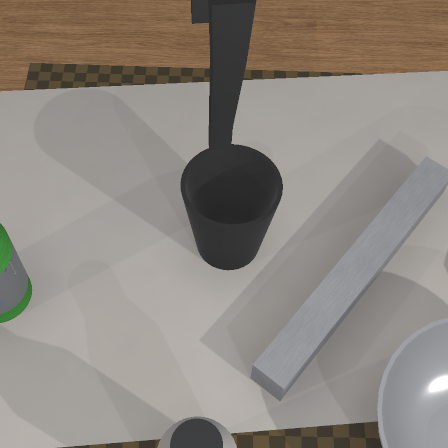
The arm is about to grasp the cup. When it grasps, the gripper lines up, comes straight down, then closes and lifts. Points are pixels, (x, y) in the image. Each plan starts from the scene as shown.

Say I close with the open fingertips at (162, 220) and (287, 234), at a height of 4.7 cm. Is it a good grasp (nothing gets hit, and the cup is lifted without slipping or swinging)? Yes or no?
Yes

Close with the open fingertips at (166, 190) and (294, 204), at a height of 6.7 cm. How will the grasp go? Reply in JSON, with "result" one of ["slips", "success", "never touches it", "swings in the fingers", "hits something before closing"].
{"result": "success"}

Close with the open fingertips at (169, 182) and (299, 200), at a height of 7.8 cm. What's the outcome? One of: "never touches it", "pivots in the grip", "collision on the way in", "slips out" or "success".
success

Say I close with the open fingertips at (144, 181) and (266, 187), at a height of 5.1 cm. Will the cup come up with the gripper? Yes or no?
No

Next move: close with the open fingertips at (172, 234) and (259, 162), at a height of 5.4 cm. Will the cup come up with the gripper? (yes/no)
yes

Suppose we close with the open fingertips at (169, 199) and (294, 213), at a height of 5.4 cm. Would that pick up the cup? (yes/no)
yes

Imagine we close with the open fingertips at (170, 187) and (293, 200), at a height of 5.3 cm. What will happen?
It's held firmly, and lifts cleanly.
